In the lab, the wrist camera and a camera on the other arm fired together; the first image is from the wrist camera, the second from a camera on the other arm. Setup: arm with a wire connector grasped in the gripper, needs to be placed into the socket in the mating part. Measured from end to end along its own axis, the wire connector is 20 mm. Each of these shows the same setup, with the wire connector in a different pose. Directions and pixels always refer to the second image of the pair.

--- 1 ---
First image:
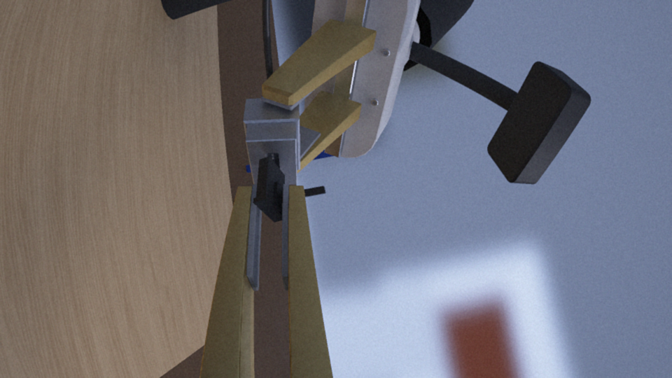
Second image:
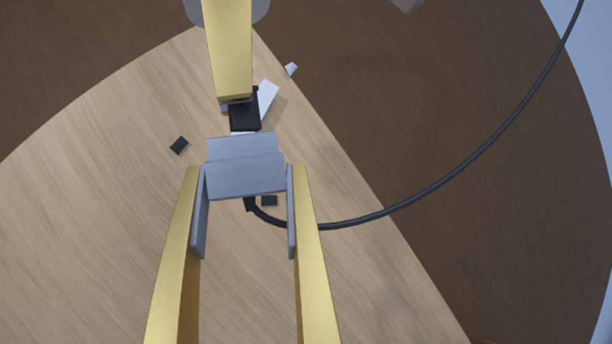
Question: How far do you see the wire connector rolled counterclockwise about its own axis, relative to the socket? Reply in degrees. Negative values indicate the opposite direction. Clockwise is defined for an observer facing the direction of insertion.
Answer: 25
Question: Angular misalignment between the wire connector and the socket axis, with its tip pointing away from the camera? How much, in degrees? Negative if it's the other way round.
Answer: -2
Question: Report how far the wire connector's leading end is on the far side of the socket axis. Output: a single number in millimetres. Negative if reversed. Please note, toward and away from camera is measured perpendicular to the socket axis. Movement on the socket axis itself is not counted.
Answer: 0
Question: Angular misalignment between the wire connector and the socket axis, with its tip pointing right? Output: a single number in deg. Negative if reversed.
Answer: 1
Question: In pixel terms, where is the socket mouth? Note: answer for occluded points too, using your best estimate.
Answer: [241, 138]
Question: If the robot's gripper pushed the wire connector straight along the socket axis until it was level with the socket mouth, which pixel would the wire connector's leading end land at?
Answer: [247, 138]

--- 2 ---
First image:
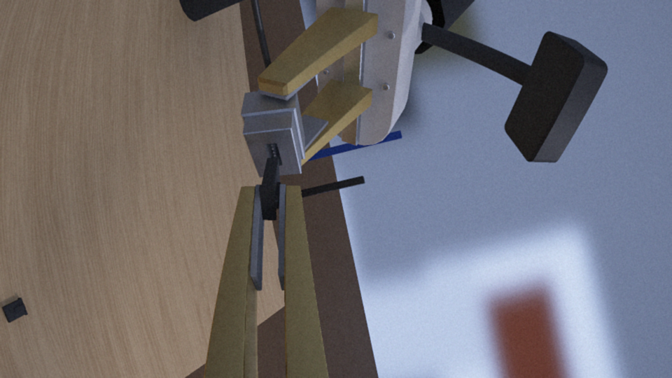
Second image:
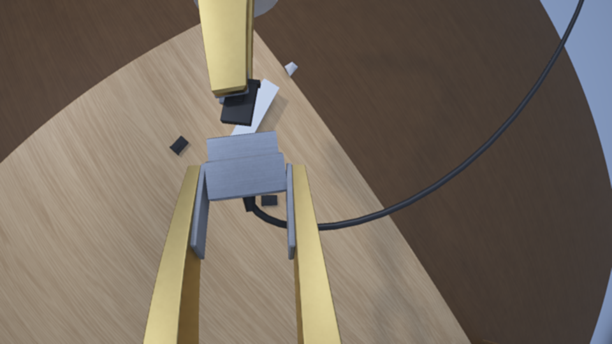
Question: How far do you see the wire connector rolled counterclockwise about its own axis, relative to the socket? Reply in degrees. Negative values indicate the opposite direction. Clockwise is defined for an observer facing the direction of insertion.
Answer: -7
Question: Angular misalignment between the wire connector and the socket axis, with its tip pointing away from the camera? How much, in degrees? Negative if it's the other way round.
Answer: 0
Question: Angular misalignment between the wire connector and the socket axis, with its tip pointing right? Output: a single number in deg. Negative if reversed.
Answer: -16
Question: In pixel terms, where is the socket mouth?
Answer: [241, 138]
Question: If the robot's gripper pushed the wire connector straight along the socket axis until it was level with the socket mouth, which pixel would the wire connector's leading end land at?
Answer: [237, 139]

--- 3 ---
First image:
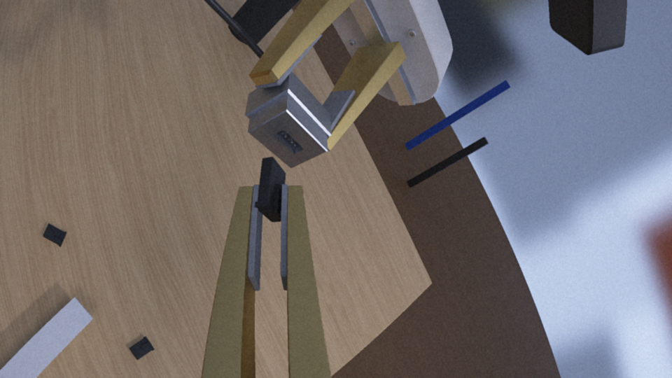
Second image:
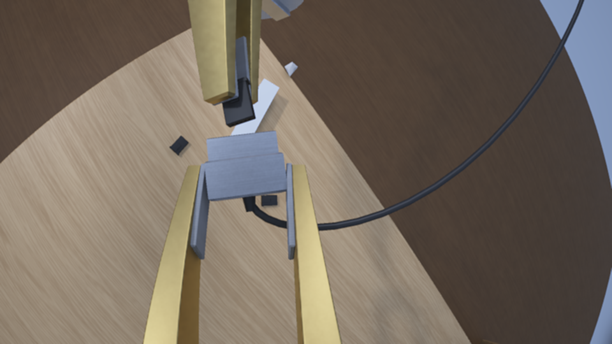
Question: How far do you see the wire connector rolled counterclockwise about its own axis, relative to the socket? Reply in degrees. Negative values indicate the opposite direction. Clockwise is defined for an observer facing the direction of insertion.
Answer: -17
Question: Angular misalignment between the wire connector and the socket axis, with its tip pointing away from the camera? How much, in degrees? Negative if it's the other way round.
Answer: -8
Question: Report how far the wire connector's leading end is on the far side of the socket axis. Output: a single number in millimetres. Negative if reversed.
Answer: 6
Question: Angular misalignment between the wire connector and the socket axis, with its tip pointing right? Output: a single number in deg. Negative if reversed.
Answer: 6
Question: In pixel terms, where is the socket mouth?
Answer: [241, 138]
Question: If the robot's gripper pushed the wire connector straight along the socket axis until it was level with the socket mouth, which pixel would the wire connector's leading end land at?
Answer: [243, 141]
